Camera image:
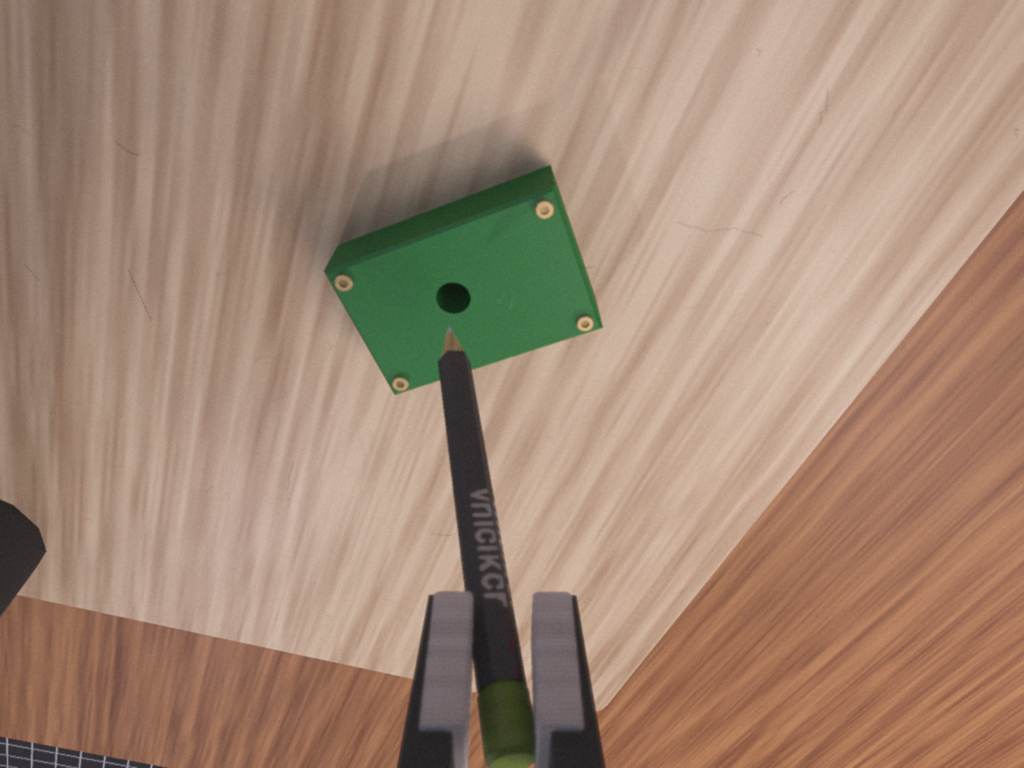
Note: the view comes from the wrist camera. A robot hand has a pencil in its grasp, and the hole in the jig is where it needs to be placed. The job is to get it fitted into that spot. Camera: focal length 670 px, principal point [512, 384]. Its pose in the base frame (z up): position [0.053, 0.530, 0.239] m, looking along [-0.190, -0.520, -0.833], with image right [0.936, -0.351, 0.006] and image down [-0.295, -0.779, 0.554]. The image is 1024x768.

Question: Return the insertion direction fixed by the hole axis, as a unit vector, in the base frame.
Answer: [0.00, 0.00, -1.00]
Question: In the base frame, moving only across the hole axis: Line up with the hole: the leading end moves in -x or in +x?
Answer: +x
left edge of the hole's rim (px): [436, 295]
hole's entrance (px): [453, 298]
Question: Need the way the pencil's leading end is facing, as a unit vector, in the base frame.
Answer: [-0.09, 0.18, -0.98]
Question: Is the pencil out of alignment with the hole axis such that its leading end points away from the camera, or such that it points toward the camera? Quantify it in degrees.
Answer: toward, 6 degrees
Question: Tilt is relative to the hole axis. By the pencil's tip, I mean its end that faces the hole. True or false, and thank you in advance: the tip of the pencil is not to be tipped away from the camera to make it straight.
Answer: False
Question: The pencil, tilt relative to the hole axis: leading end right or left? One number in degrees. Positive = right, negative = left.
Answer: -10
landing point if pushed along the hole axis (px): [453, 302]
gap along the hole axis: 19.0 mm
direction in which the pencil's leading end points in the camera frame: [-0.16, -0.65, 0.74]
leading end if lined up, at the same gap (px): [449, 324]
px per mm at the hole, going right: 2.9
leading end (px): [449, 328]
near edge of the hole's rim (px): [455, 282]
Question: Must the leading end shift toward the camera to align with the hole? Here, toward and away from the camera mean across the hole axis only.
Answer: yes
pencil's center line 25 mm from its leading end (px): [456, 377]
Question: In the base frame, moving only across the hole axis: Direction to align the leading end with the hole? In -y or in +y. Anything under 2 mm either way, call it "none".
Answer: none
